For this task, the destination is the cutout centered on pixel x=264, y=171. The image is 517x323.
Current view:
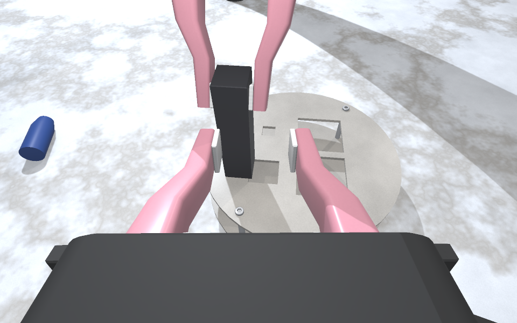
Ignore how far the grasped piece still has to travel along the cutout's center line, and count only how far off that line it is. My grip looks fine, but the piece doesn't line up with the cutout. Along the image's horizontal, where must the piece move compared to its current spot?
To the right of it.

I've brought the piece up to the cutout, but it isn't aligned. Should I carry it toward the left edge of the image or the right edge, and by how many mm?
The right edge, 18.7 mm

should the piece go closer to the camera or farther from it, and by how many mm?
closer to the camera, 4.8 mm

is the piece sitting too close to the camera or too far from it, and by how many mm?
too far from the camera, 4.8 mm
